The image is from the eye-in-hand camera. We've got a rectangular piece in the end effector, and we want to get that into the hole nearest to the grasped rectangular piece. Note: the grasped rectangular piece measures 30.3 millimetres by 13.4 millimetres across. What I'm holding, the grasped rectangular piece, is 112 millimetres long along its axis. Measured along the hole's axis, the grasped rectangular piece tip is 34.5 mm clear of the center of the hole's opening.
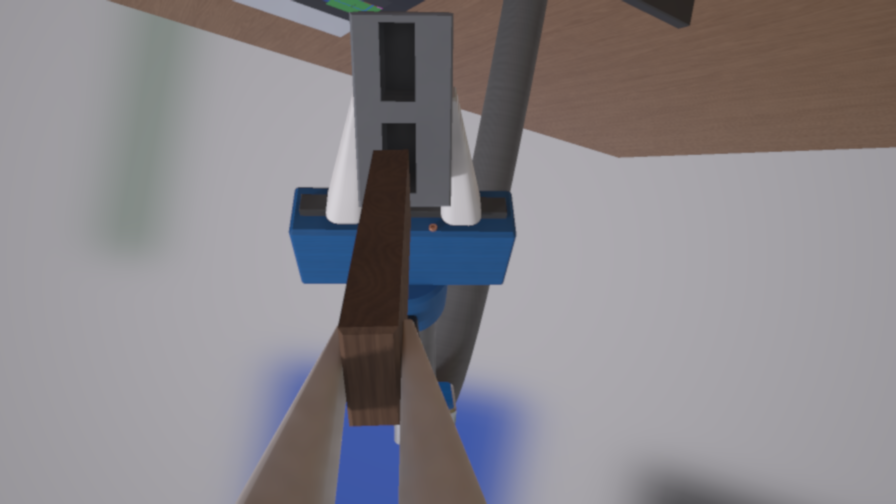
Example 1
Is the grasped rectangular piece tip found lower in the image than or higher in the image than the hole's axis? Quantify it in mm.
2.2 mm lower
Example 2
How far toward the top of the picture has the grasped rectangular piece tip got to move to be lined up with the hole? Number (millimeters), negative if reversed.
2.2
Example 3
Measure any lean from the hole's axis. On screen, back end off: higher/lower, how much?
Lower, 8°
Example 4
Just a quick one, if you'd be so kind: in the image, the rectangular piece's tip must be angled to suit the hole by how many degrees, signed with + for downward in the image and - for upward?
+8°
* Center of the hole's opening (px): [399, 159]
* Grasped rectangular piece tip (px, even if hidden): [392, 185]
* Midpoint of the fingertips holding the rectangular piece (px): [376, 332]
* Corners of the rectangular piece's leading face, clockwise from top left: [376, 152], [405, 151], [407, 216], [380, 217]
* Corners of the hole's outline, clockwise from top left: [381, 123], [415, 123], [416, 193], [383, 193]
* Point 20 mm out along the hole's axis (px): [397, 170]
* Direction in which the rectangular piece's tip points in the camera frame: [-0.04, -0.50, 0.86]
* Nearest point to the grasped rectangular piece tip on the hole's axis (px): [396, 180]
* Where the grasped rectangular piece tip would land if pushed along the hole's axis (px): [395, 163]
